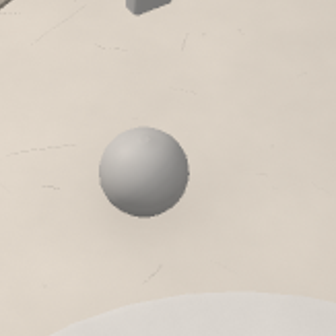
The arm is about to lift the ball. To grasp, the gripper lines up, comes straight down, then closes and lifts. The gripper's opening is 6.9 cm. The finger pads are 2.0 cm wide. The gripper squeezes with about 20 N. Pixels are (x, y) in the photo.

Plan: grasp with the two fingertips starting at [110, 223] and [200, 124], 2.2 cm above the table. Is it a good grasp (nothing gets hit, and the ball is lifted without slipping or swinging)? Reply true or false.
true
